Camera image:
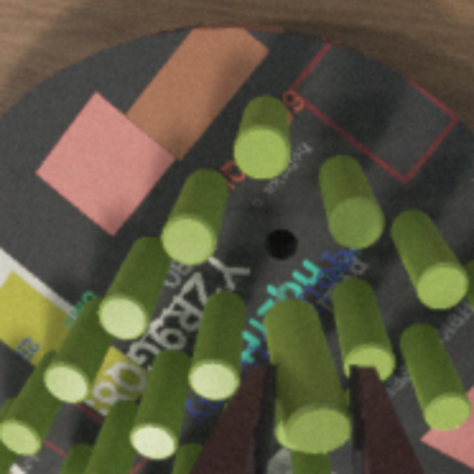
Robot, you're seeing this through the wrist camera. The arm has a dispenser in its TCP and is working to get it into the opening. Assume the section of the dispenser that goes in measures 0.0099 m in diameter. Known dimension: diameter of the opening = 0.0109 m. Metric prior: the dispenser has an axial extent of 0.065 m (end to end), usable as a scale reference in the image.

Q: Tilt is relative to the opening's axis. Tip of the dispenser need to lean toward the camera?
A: No
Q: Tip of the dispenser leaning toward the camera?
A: Yes
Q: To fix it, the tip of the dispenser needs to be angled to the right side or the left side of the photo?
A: It needs to be angled to the right side.
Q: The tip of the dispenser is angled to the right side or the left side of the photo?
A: It is angled to the left side.
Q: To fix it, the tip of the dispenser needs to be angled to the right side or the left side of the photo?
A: It needs to be angled to the right side.
